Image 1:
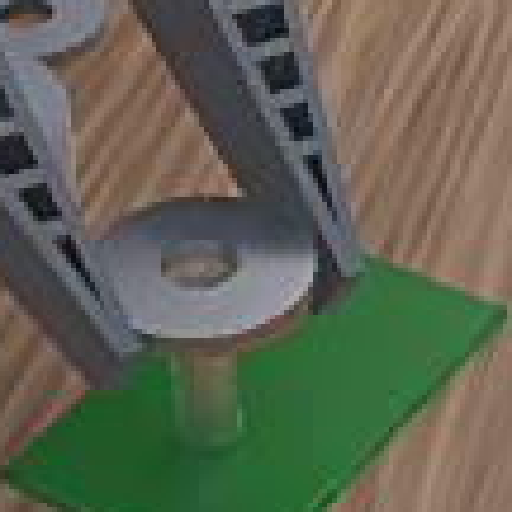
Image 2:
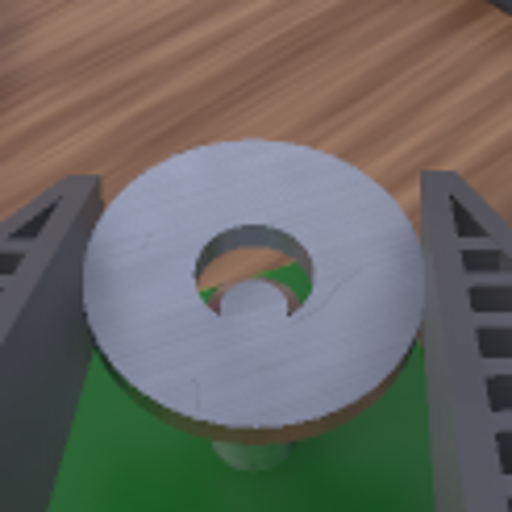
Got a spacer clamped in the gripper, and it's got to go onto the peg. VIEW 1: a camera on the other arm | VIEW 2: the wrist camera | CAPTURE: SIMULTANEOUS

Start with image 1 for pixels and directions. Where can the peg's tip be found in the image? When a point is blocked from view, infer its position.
(198, 289)
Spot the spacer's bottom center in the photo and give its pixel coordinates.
(200, 284)
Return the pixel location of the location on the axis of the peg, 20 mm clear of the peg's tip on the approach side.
(190, 182)
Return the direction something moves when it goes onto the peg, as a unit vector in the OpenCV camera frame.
[0.07, 0.75, 0.66]
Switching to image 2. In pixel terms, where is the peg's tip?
(254, 308)
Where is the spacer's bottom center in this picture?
(254, 295)
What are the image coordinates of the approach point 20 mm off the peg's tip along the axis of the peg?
(255, 192)
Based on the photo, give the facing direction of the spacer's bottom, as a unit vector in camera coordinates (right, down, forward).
[-0.05, 0.65, 0.76]
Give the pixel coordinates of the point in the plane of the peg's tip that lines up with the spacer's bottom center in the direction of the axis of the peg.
(254, 302)
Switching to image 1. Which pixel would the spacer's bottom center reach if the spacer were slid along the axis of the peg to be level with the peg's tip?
(201, 291)
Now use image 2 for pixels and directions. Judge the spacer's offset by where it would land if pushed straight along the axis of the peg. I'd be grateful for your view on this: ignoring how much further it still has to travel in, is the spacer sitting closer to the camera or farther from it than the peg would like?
farther
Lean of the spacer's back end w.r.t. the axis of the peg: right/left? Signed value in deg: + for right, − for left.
0
